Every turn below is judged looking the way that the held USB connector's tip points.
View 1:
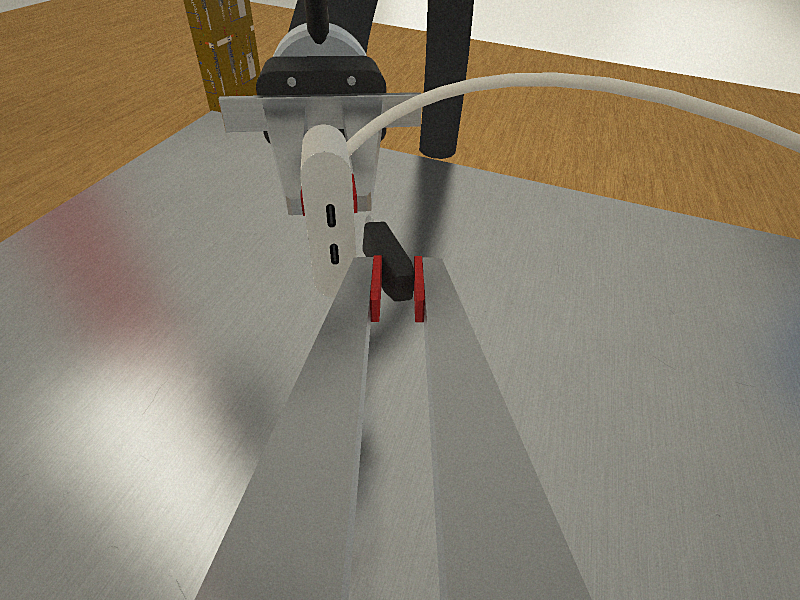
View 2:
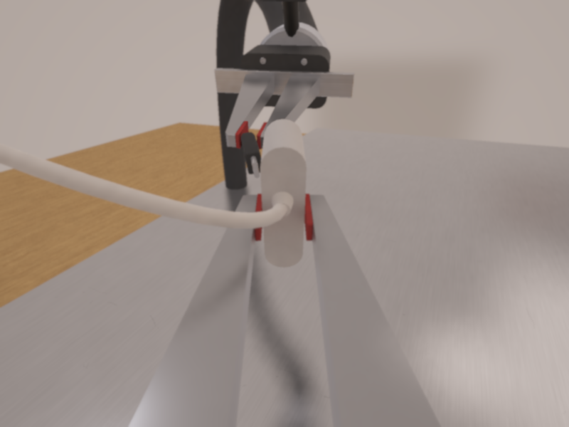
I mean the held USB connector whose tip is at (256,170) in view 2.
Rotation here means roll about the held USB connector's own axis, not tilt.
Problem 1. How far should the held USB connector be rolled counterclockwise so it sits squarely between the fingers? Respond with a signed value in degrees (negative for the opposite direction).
+7

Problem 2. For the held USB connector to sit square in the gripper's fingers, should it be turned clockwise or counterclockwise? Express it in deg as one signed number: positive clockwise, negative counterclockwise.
-7
